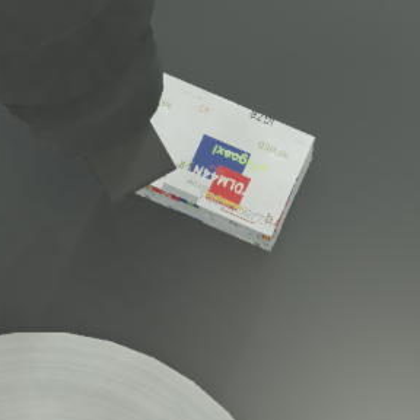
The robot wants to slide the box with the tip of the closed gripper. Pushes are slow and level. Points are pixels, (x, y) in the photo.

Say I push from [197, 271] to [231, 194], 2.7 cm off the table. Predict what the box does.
It slides, and turns counterclockwise by about 20° (seen from above).
